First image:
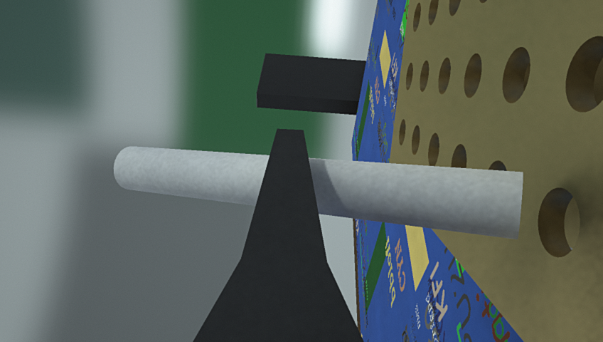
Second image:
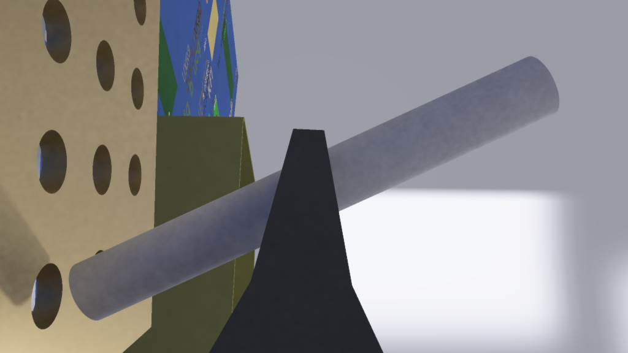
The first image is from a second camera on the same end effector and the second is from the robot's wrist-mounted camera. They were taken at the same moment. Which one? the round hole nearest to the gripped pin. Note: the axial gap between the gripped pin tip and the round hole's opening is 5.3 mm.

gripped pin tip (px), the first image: (520,205)
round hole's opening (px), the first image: (557,222)
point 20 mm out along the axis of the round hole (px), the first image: (412,210)
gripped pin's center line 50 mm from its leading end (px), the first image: (223,176)
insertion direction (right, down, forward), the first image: [1.00, 0.08, -0.01]
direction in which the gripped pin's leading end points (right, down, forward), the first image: [0.89, 0.07, -0.45]
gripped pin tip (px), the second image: (88,291)
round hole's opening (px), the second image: (47,295)
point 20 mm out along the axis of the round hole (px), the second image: (184,296)
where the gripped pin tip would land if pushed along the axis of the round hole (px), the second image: (53,291)
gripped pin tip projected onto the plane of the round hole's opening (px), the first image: (558,208)
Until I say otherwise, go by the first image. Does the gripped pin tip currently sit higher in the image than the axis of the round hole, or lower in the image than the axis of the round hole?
higher
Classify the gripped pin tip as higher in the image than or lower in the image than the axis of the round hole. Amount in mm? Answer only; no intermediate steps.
higher, 1.9 mm
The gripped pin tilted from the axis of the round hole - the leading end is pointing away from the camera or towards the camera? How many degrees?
towards, 25.7 degrees
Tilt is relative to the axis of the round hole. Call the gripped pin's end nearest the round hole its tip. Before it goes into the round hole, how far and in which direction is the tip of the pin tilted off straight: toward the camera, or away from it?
25.7° toward the camera
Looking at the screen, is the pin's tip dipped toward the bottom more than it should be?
Yes
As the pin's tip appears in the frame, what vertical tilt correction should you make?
Tip tilted up
